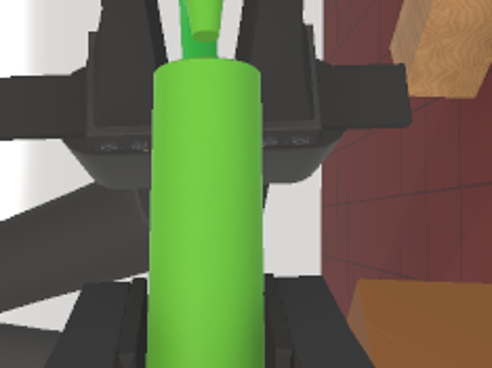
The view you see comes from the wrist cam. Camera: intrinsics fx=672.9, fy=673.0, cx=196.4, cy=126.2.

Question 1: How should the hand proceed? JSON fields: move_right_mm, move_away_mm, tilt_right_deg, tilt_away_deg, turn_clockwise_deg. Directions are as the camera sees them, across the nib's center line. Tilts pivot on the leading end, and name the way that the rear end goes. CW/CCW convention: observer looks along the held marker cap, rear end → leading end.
{"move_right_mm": 0.0, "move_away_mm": -4.2, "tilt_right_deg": 2, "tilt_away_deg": -5, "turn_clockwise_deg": 0}
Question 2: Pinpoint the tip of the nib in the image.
[206, 36]
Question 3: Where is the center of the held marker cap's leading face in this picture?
[207, 74]
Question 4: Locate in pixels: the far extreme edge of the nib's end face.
[206, 42]
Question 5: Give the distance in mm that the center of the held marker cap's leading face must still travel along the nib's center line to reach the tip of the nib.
4.0 mm
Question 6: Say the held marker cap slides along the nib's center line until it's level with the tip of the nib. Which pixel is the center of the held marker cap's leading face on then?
[206, 49]
